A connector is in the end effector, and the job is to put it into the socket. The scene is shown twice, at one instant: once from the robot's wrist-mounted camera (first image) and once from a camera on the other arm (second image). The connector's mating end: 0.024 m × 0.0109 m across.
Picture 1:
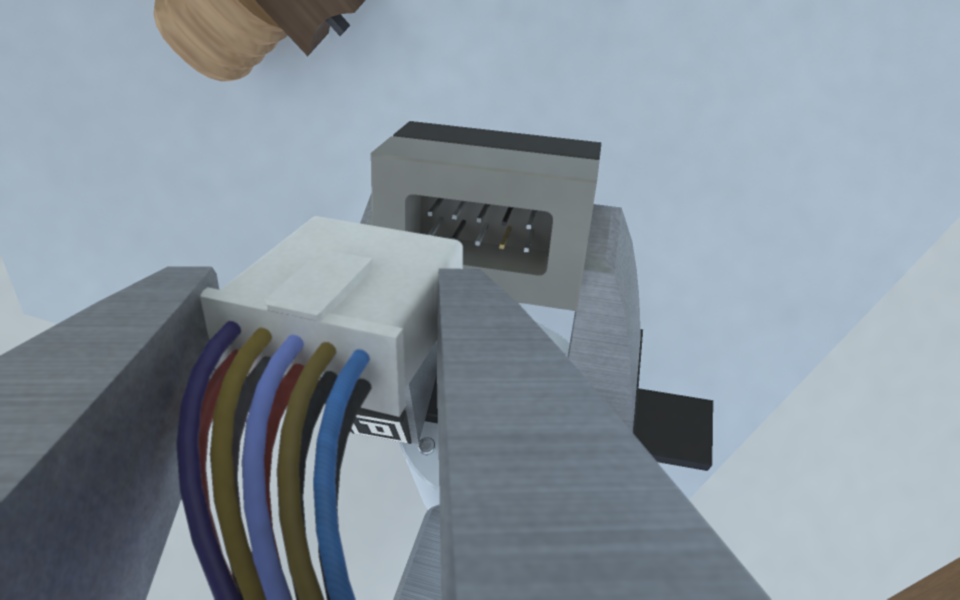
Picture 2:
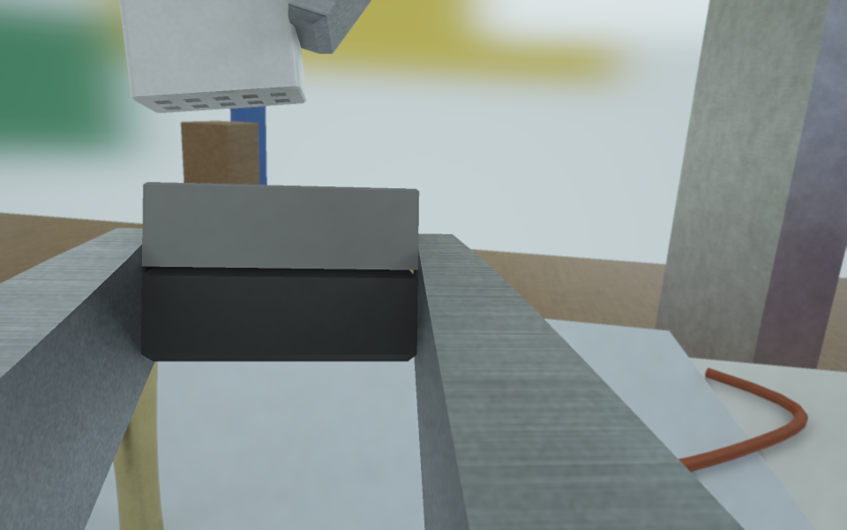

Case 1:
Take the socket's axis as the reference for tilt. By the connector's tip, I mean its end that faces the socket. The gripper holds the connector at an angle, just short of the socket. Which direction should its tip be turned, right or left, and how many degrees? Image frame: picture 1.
Left, 6 degrees
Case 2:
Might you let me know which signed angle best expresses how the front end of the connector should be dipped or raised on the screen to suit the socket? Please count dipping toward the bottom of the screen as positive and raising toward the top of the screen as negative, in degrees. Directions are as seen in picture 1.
+3°
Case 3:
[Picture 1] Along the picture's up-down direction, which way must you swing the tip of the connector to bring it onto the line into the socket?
Downward
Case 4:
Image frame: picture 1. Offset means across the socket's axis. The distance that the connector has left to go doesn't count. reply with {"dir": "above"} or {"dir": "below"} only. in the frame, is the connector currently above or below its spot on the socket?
{"dir": "above"}
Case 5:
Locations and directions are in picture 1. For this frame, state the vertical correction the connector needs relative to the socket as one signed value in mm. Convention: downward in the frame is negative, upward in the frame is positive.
-1.0 mm
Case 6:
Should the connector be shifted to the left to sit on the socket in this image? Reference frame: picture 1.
No
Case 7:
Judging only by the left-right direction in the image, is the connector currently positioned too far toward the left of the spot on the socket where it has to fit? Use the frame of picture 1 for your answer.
Yes
